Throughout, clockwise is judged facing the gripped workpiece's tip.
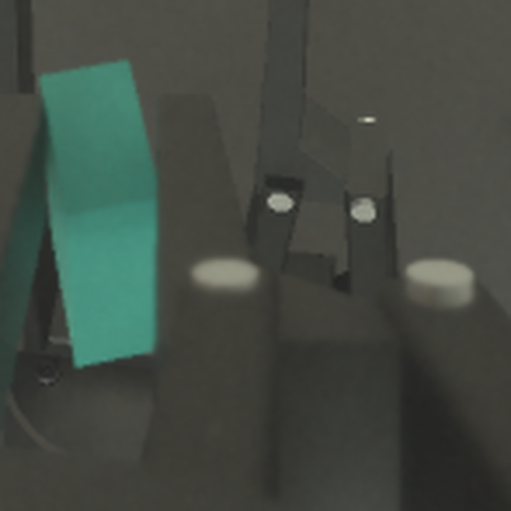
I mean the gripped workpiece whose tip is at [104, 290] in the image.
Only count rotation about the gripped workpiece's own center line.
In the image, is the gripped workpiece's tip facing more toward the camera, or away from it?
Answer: away

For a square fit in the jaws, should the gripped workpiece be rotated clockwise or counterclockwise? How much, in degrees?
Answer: counterclockwise, 12.5°

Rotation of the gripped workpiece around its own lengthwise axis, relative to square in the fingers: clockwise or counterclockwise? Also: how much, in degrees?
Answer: clockwise, 12.5°
